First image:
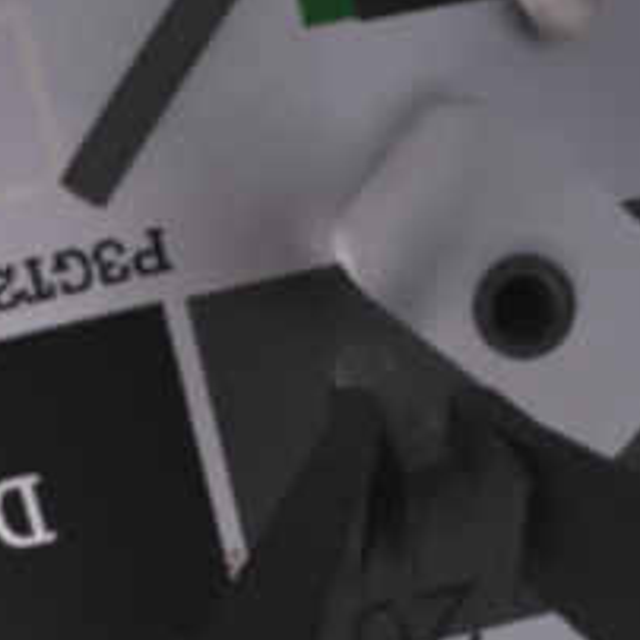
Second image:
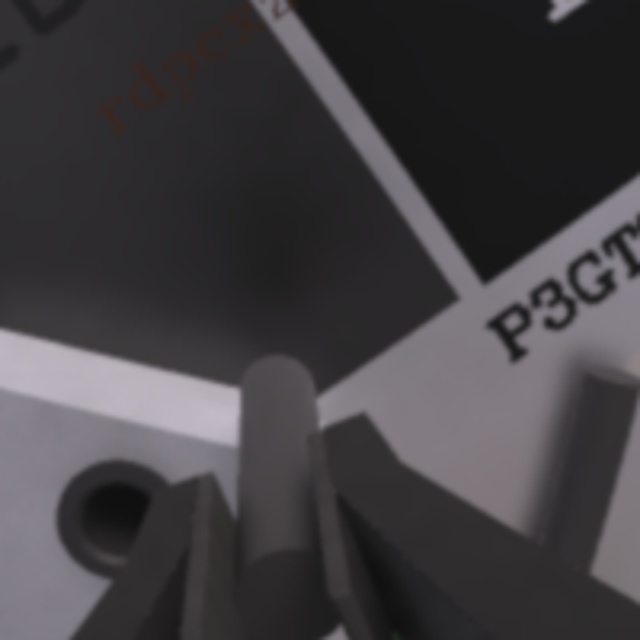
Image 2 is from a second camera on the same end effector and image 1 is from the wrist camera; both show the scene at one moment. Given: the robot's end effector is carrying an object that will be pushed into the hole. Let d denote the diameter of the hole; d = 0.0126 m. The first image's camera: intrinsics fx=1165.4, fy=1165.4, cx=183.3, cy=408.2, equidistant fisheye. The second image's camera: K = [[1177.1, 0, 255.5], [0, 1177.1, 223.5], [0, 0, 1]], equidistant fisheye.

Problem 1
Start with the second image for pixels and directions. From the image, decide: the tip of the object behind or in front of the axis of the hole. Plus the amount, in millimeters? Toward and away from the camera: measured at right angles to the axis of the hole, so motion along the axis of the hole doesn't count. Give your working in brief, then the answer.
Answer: The second image: tip at (277, 391), hole at (120, 523)
The first image: tip at (363, 371), hole at (526, 308)
Let g be the gap along the axis, d the offset away from the second image's camera, and s the offset to the right in the second image
s ≈ 21.2 mm
In the second image it looks -24.6 mm out along the axis: 0.42 g + 0.9 d - 0.12 s = -24.6
In the first image it looks 27.2 mm across the axis (down is positive): -1.0 d + 0.08 s = 27.2
Solving: g = 2.1 mm, d = -25.5 mm
Answer: in front, 25.5 mm
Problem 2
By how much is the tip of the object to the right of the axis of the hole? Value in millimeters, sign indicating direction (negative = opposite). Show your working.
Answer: Tip at (277, 391), hole at (120, 523)
Gap along the axis ≈ 2.0 mm
Pushed straight in, it lands at (276, 386)
Its miss has a component of 139.5 px to the right
Scale that way ≈ 6.58 px/mm
Offset = 139.5 / 6.58 = 21.2 mm
Answer: 21.2
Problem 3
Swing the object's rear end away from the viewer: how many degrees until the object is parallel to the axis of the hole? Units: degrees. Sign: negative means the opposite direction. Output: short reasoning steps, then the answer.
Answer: Tip at (277, 391)
50 mm back along its center line: (287, 532)
If it were straight, that would be at (287, 532)
The difference has a component of 0.0 px away from the viewer
At about 8.42 px/mm, that's 0.0 / 8.42 = 0.0 mm
Its rear end leans asin(0.0 / 50) = 0° that way
Answer: 0
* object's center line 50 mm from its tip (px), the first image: (414, 462)
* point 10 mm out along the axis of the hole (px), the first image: (541, 319)
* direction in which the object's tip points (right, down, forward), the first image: [0.00, -0.29, 0.96]
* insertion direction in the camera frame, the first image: [0.00, -0.29, 0.96]
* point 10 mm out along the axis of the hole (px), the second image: (113, 551)
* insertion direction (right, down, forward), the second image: [0.00, -0.17, 0.99]
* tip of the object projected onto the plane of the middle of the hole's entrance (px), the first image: (362, 368)
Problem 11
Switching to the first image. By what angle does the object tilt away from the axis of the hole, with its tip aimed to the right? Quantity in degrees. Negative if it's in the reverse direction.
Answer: 0
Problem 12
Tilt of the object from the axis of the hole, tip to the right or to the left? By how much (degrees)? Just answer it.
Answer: 0 deg
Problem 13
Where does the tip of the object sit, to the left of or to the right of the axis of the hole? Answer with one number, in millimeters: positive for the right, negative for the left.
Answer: -31.0
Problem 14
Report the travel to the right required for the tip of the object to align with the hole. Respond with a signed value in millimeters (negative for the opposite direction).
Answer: 31.0
